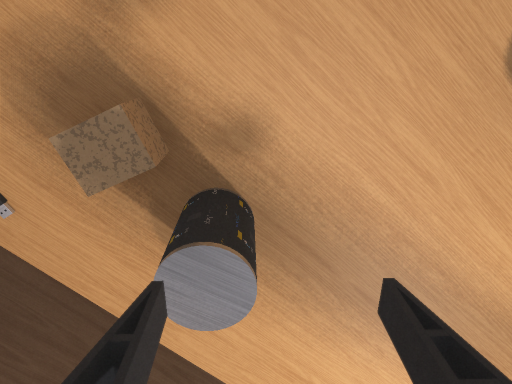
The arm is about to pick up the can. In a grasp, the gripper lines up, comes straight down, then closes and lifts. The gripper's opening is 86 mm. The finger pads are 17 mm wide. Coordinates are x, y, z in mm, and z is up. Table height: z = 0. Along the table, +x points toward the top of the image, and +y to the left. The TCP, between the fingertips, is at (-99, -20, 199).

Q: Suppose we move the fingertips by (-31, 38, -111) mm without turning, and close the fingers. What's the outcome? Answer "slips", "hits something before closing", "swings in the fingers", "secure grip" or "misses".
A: slips

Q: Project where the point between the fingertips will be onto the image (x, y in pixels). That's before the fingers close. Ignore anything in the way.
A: (210, 233)

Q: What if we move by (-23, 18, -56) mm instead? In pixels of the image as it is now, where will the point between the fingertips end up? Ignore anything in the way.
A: (235, 266)

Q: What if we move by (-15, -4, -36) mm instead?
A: (275, 274)

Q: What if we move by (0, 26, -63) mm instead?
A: (219, 225)

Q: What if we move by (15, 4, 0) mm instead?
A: (263, 266)
